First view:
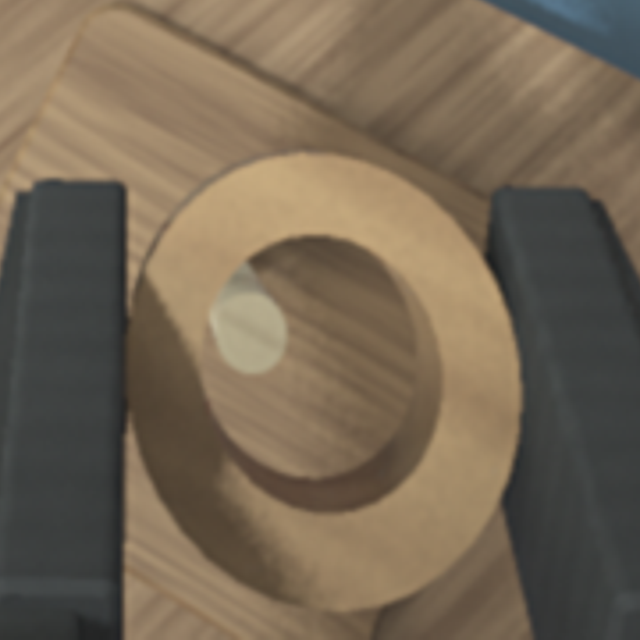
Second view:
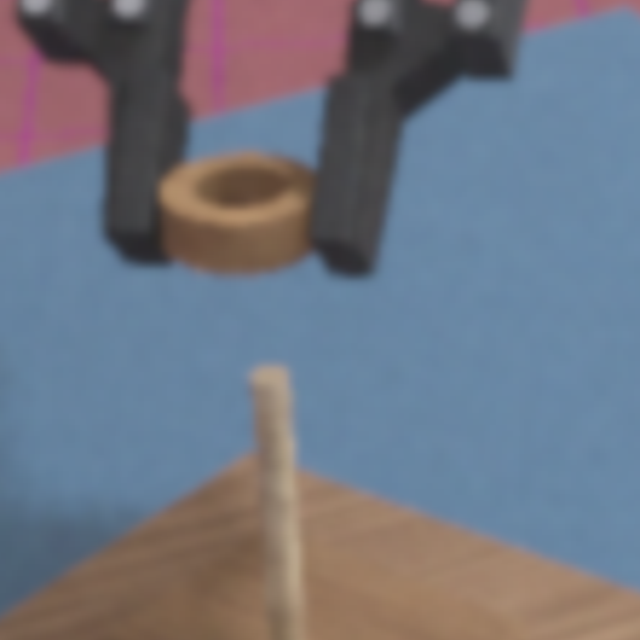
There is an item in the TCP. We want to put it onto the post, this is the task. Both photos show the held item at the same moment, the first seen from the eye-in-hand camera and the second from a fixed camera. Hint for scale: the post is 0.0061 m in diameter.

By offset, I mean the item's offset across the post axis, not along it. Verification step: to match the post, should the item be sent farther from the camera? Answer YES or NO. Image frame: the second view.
YES
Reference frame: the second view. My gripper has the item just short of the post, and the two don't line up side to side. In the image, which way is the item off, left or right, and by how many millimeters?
Left, 3 mm
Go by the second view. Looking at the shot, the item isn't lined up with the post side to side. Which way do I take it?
Right
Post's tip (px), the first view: (251, 332)
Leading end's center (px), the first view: (306, 346)
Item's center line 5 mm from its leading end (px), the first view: (314, 358)
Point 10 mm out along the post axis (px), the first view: (260, 351)
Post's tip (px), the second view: (269, 375)
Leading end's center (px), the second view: (244, 240)
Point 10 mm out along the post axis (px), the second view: (266, 319)
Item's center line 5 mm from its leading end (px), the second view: (242, 211)
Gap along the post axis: 25 mm
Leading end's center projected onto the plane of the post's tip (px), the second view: (253, 381)
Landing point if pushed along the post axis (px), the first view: (275, 302)
